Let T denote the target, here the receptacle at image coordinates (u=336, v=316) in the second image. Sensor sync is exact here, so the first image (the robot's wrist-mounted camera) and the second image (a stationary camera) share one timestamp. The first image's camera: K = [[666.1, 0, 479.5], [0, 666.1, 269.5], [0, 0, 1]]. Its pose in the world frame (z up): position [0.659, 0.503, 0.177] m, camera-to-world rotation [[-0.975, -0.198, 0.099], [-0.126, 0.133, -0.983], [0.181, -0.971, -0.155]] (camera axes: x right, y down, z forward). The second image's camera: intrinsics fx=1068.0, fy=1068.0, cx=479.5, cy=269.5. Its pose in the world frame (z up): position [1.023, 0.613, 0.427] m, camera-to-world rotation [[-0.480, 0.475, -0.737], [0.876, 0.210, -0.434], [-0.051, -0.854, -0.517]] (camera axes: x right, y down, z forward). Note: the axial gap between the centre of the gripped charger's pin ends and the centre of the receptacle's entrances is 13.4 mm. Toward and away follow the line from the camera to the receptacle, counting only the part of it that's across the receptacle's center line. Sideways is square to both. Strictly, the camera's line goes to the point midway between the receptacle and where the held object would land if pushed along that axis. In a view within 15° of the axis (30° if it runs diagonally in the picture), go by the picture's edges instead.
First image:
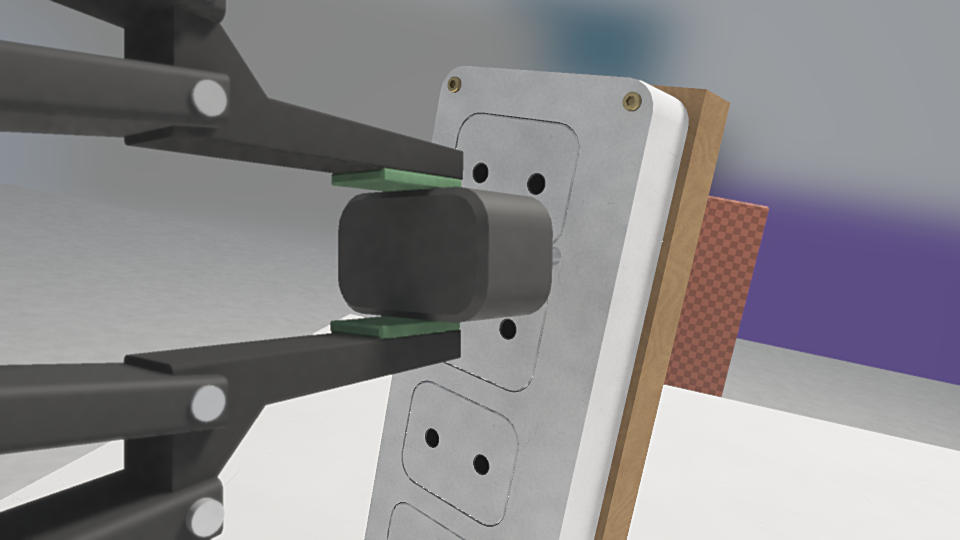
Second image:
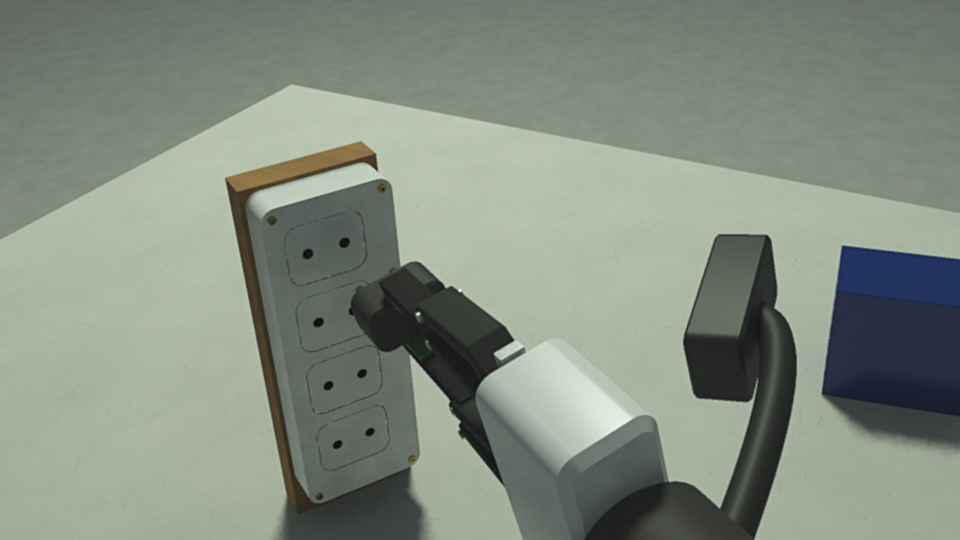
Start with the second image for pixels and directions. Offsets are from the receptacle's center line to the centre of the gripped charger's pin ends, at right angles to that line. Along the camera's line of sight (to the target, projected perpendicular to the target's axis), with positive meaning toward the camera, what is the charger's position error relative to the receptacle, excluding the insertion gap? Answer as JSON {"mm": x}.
{"mm": 10.8}
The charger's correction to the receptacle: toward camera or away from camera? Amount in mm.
Away from camera, 10.8 mm.
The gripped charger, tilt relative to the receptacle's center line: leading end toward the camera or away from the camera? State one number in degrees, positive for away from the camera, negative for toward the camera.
0
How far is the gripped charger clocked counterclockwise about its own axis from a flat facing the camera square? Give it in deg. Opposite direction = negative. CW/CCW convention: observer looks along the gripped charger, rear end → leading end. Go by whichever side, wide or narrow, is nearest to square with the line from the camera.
-19
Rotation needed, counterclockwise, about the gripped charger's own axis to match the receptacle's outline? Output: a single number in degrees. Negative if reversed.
-12
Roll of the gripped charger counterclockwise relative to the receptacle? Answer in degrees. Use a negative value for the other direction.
12
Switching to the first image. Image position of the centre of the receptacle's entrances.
[480, 319]
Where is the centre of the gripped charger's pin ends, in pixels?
[520, 255]
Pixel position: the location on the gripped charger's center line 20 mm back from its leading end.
[467, 255]
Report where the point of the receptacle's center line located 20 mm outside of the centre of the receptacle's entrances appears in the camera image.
[431, 324]
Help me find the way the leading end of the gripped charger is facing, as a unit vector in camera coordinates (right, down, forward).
[0.62, -0.01, 0.78]
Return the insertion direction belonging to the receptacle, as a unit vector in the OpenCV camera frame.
[0.62, -0.01, 0.78]
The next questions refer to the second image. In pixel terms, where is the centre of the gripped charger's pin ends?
[375, 279]
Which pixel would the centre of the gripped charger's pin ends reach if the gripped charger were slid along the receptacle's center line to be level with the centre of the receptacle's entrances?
[364, 268]
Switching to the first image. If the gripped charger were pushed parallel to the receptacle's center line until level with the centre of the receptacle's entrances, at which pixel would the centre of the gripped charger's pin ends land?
[550, 256]
